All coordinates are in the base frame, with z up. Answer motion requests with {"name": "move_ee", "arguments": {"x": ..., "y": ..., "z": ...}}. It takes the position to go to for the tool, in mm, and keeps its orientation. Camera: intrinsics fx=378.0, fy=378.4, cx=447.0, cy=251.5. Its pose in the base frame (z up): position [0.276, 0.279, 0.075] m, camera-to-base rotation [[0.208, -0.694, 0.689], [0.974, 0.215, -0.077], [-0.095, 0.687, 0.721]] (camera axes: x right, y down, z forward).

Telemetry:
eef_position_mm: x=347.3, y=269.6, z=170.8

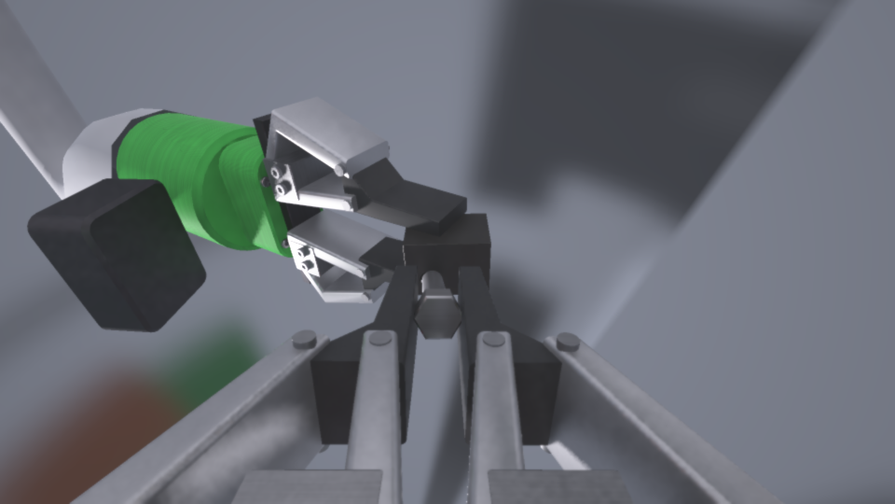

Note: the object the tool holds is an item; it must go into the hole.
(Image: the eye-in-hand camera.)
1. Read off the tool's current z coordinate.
170.8 mm
